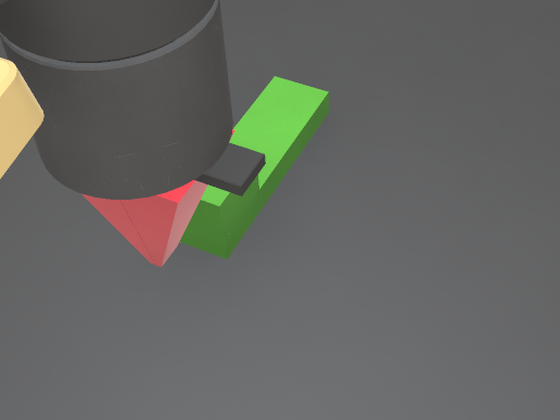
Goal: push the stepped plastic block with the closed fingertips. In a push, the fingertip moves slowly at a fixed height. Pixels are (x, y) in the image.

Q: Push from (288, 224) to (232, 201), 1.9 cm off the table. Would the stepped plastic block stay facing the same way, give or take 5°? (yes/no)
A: no
